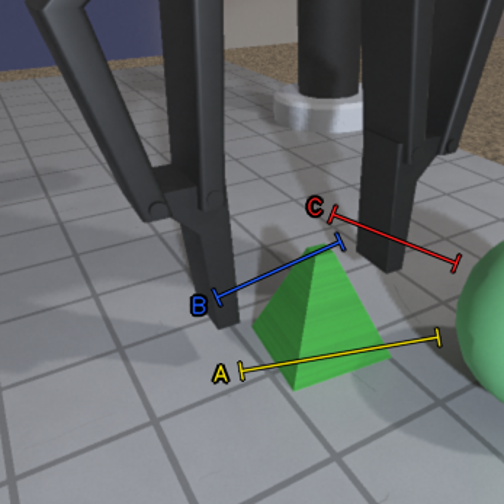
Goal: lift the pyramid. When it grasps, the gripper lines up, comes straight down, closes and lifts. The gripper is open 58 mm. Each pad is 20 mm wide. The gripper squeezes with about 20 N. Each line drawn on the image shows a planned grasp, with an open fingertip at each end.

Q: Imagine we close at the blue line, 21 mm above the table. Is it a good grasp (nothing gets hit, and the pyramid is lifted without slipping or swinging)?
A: No.
